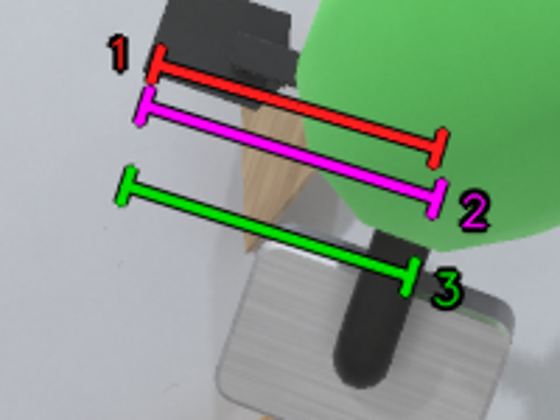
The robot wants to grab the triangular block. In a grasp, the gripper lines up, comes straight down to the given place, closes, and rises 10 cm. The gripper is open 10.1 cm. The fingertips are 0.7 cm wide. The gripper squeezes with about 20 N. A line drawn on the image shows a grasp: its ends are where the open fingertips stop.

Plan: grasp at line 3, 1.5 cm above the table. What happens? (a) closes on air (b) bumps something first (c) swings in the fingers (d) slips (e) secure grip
e
